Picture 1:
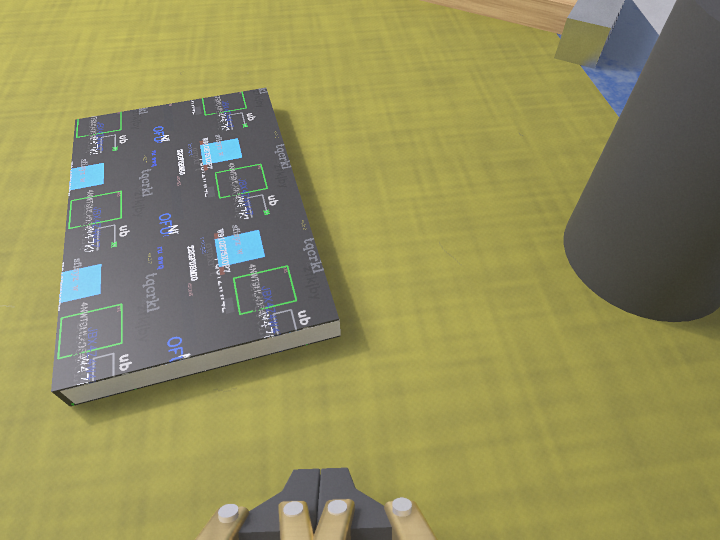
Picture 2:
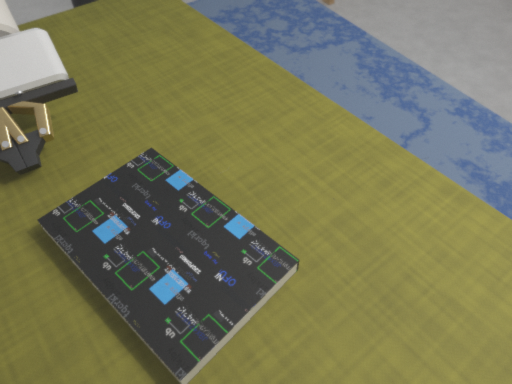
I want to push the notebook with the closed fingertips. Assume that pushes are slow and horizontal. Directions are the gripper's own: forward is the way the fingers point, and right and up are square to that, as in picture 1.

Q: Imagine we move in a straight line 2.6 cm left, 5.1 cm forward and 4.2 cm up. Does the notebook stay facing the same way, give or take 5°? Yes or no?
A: Yes
